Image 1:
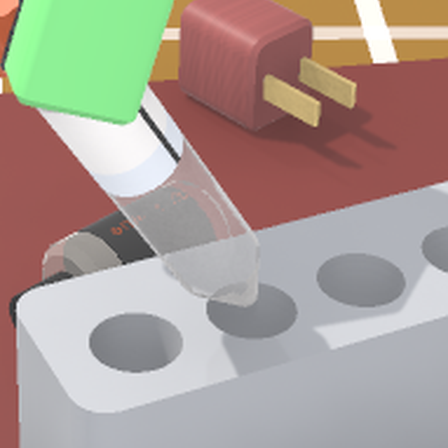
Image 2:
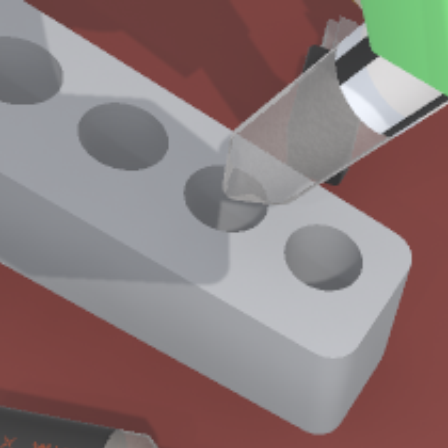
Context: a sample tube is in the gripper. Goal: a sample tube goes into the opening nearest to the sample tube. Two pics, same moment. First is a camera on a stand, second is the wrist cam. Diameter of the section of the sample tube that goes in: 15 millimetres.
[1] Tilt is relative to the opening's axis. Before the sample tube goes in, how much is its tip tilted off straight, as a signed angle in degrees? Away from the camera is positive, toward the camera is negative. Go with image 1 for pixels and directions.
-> +23°
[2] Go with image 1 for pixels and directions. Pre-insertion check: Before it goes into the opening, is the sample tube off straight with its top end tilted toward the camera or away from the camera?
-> Its top end is tilted 23° toward the camera.
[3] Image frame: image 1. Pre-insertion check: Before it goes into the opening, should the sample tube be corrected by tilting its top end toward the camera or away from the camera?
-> Its top end should be tilted 23° away from the camera.
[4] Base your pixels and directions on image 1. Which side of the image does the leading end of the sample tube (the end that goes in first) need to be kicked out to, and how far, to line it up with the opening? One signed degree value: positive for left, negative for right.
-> 23°
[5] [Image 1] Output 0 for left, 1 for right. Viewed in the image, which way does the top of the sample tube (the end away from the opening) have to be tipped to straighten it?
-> 1
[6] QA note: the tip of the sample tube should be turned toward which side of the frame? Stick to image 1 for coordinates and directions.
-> Left
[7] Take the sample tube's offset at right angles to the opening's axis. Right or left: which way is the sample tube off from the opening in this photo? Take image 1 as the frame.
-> It's off to the left.
